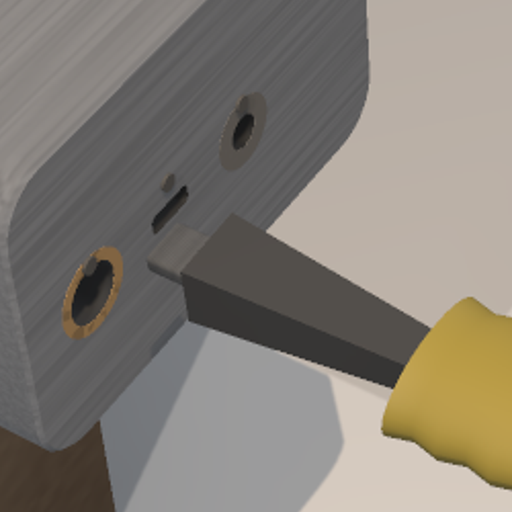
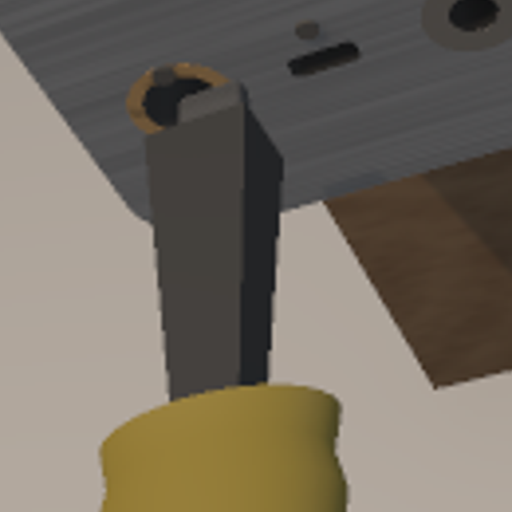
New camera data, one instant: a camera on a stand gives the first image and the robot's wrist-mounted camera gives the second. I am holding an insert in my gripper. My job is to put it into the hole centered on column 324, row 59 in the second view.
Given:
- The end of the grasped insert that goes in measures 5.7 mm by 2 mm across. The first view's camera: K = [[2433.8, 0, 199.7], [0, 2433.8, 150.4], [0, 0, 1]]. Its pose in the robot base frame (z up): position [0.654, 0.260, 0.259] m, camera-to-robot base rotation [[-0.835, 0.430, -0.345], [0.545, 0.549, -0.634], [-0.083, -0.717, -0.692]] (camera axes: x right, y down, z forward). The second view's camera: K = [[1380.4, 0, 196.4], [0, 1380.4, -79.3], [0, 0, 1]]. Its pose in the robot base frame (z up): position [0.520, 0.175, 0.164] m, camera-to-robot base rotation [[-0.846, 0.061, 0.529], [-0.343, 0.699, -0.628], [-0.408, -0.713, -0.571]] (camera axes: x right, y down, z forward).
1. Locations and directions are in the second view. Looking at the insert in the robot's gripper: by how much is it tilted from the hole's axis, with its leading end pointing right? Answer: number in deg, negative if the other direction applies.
0
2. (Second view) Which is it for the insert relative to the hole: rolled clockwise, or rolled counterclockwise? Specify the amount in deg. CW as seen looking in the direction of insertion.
counterclockwise, 2°
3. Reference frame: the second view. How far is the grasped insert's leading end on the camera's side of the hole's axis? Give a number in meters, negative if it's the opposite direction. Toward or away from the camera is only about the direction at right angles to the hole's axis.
+0.0020
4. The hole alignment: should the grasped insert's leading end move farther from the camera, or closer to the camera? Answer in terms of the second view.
farther
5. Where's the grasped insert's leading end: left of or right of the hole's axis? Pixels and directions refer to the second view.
left
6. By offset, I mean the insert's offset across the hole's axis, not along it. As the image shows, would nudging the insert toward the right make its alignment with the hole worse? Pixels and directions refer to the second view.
No
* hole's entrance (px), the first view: (170, 209)
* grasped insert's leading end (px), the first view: (163, 245)
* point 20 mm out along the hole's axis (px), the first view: (336, 283)
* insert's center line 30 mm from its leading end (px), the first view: (430, 366)
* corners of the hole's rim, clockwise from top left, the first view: (186, 182), (188, 199), (153, 237), (151, 220)
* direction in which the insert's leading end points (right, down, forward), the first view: [-0.82, -0.35, 0.46]
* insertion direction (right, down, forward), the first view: [-0.82, -0.35, 0.46]
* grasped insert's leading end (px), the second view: (213, 96)
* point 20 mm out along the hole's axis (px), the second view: (343, 250)
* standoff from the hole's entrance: 0.0055 m
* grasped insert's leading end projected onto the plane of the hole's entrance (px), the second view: (213, 49)
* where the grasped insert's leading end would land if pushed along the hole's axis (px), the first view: (117, 225)
